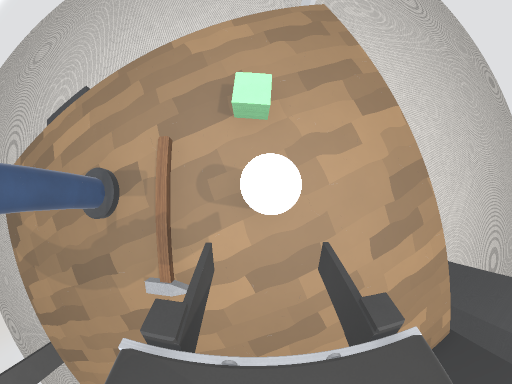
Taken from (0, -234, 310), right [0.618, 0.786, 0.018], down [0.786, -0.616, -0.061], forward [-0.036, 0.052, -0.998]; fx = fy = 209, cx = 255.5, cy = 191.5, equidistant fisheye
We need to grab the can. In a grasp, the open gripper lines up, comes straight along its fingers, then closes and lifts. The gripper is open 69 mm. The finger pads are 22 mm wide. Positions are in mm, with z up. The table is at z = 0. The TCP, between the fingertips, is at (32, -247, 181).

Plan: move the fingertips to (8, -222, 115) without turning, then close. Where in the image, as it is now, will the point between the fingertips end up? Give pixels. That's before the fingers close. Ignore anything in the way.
(267, 204)

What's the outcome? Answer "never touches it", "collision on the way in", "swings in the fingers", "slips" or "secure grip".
secure grip

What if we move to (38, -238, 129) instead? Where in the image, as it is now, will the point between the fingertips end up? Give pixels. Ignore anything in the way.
(275, 241)

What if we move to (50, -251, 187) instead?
(280, 284)

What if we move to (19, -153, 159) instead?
(347, 159)

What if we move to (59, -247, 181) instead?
(292, 287)

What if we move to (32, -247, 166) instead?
(266, 252)

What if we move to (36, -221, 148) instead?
(293, 229)

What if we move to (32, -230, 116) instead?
(276, 229)

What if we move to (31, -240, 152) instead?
(270, 241)
